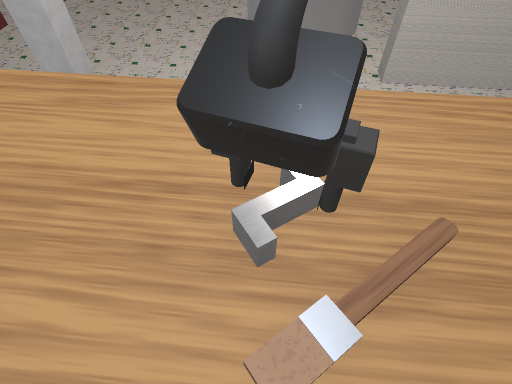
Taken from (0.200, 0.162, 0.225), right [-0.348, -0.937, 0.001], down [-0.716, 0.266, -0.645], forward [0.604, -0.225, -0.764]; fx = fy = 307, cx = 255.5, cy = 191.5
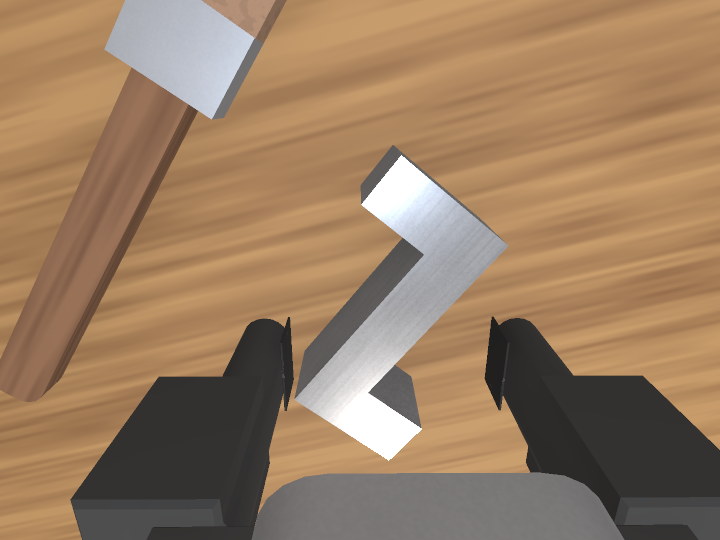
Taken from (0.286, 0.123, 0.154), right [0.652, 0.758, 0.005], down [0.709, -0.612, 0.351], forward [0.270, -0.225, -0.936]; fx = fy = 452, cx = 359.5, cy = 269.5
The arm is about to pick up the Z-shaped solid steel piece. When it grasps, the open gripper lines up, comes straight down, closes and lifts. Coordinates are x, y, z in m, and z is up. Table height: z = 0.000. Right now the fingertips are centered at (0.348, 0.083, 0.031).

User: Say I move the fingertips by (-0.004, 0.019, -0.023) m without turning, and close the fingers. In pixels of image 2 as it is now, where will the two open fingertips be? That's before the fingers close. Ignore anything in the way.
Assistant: (332, 275) and (508, 274)

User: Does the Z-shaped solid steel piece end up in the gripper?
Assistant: Yes

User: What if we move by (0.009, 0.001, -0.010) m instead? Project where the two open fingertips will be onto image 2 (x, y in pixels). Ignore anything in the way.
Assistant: (317, 348) and (497, 348)

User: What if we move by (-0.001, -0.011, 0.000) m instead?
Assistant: (263, 366) and (456, 366)

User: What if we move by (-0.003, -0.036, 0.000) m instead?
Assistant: (204, 405) and (390, 405)

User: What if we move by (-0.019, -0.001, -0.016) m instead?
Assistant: (255, 289) and (438, 289)
